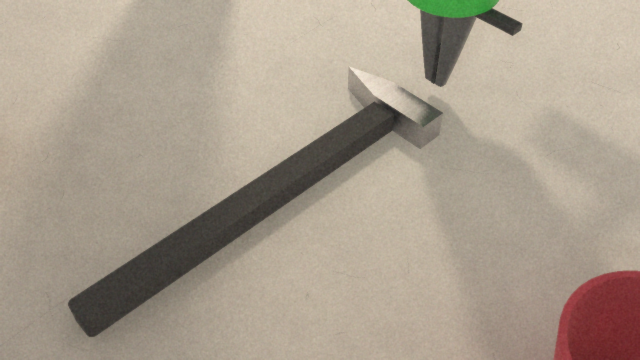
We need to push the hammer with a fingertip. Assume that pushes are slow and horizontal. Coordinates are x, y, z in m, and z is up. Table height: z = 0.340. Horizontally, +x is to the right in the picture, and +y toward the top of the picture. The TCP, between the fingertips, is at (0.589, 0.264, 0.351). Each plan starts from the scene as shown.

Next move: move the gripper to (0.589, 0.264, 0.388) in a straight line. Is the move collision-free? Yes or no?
Yes

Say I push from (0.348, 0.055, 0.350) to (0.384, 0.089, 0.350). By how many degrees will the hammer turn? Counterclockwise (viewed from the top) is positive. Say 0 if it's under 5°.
0

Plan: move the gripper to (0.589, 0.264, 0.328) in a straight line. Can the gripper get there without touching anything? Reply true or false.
false

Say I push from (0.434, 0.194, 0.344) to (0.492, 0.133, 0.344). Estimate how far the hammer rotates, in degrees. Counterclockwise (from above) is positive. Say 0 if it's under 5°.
24

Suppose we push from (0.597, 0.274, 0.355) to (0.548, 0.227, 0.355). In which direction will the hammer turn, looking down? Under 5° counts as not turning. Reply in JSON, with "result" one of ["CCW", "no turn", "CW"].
{"result": "no turn"}

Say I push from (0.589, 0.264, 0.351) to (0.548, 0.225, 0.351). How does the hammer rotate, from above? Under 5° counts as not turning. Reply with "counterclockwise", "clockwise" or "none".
none

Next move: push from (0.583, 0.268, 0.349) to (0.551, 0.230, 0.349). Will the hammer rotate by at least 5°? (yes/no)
no

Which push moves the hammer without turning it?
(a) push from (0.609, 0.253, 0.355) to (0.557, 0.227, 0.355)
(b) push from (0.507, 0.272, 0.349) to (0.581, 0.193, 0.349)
(a)
